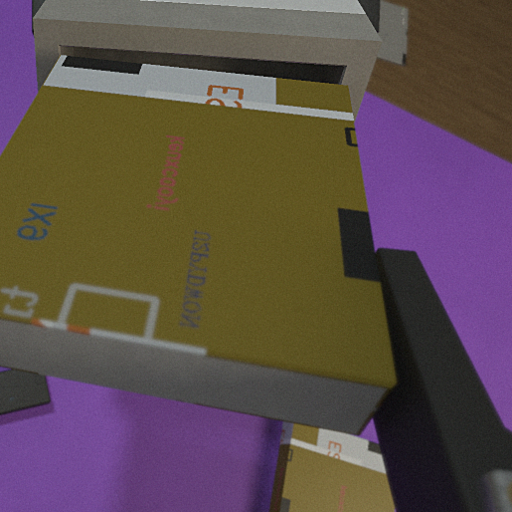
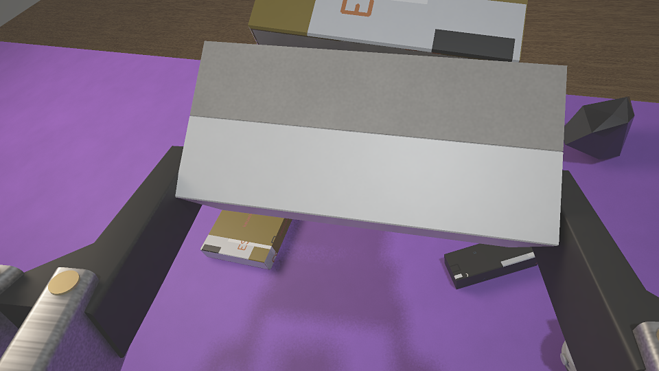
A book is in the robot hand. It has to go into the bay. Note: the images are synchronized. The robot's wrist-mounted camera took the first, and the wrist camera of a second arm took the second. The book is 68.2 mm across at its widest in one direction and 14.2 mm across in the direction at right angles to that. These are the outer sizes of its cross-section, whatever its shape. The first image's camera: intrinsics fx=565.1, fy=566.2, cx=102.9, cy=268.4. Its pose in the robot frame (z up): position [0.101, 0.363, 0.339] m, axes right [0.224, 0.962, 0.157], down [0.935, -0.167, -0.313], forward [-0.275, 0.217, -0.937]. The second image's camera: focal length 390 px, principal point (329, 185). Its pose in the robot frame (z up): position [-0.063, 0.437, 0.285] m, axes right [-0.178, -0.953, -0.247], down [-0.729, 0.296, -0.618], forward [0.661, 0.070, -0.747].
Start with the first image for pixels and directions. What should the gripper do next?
Swing the book's tail end 4° right and 4° closer to the camera, pivoting on its leading end. Then push it straight in.
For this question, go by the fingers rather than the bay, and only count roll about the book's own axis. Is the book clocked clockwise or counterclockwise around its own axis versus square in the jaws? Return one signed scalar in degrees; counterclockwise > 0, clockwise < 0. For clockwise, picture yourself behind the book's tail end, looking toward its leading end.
0
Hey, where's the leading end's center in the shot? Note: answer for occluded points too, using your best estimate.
(195, 95)
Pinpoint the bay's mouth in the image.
(194, 86)
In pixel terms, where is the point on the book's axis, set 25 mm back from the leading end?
(183, 152)
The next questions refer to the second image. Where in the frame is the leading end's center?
(376, 59)
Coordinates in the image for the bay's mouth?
(374, 79)
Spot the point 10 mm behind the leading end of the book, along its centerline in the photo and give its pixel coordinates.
(383, 26)
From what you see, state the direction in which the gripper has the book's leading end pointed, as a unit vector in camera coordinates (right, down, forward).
[-0.21, 0.95, -0.21]
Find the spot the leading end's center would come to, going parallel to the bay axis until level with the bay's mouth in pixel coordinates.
(373, 79)
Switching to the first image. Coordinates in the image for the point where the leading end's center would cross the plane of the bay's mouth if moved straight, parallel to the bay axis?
(196, 86)
